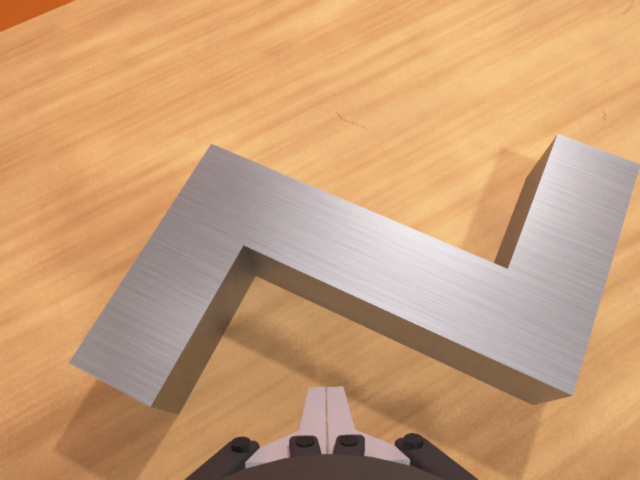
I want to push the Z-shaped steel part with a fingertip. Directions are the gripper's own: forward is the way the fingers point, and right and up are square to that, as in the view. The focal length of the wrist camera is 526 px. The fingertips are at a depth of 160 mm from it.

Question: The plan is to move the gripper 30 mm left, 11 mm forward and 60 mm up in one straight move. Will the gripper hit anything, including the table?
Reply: No

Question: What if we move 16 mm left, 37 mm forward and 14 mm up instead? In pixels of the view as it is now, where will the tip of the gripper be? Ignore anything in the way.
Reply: (281, 324)

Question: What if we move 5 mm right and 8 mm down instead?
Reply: (343, 430)
